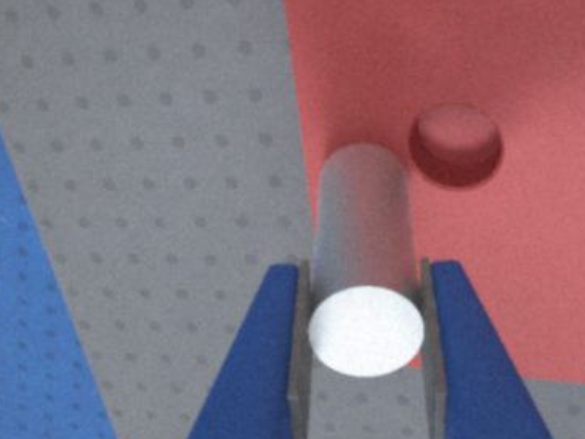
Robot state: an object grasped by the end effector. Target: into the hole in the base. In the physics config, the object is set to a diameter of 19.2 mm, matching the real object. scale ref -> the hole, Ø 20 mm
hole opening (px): [454, 148]
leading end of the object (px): [363, 182]
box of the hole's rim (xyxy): [408, 105, 500, 188]
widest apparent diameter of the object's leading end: 87 px
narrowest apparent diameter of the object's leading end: 75 px
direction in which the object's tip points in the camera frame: [-0.02, -0.50, 0.87]
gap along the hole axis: 3.8 mm
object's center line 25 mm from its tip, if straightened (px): [332, 244]
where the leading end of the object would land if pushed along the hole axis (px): [367, 174]
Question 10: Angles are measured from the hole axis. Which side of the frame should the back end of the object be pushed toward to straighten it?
Left
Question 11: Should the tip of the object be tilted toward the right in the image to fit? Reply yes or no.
yes
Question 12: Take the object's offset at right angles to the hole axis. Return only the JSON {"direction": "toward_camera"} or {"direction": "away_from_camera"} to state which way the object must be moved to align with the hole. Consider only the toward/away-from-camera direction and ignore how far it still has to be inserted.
{"direction": "toward_camera"}
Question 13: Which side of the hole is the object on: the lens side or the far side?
the far side
